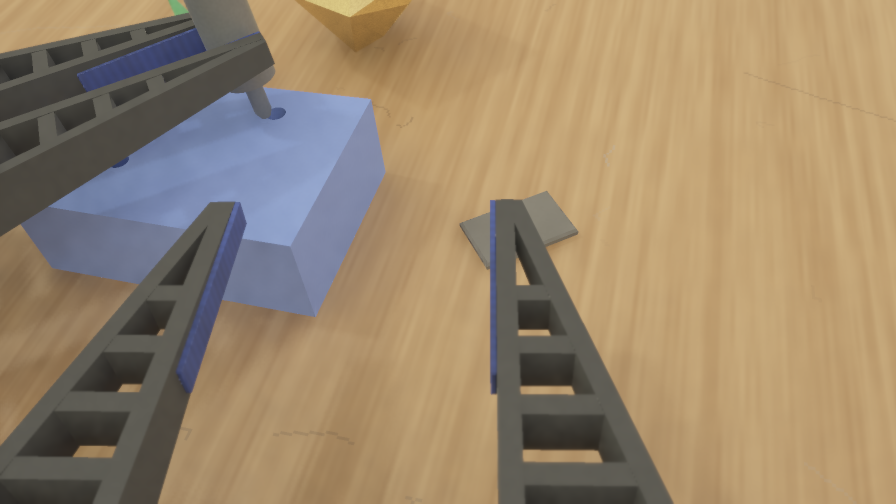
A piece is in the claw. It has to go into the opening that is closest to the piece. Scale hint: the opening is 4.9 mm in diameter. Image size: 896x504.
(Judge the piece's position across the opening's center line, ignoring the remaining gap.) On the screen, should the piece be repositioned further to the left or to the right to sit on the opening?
It should be repositioned further to the right.
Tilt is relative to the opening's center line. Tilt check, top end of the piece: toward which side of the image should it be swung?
Right
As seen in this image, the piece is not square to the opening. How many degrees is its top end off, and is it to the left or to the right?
4.4 degrees, to the left
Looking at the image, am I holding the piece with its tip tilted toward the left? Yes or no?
No
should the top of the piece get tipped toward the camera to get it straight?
yes
